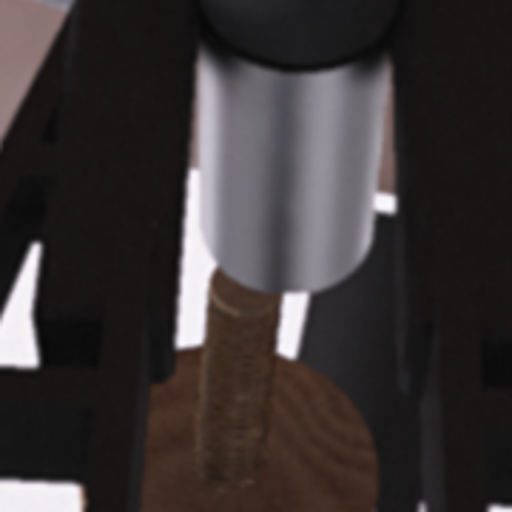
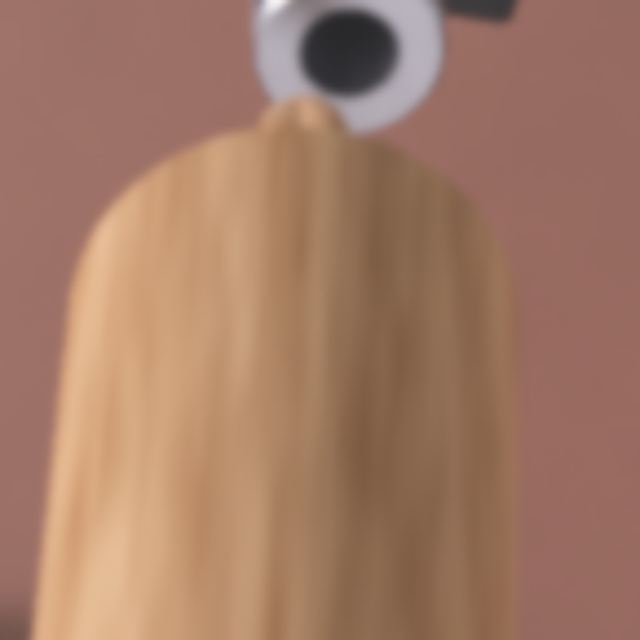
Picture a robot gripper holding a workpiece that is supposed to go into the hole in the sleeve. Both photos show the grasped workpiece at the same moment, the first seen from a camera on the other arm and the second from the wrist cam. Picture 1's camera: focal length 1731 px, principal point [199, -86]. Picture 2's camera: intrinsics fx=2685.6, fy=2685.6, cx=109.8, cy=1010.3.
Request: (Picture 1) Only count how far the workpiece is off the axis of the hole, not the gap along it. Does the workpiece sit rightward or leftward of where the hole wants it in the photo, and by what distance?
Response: Leftward, 2.6 mm
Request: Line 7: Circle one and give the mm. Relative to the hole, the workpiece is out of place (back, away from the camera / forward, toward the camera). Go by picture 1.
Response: Back, away from the camera, 0.8 mm
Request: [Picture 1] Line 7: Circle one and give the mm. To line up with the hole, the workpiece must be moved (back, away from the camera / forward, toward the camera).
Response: Forward, toward the camera, 0.8 mm
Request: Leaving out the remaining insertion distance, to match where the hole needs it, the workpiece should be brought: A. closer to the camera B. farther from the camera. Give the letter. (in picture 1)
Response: A
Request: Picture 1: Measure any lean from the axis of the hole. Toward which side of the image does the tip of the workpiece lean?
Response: Right
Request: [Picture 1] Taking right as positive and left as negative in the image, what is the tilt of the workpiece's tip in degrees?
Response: 3°
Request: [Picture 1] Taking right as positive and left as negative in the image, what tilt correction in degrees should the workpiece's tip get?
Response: -3°
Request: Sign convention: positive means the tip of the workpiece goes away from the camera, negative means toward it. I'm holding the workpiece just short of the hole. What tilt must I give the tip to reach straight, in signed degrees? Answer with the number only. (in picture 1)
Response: -7
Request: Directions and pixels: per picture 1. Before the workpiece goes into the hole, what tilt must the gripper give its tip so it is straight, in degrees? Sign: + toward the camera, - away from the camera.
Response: +7°
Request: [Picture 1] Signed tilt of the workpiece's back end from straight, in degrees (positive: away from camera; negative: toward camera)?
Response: -7°
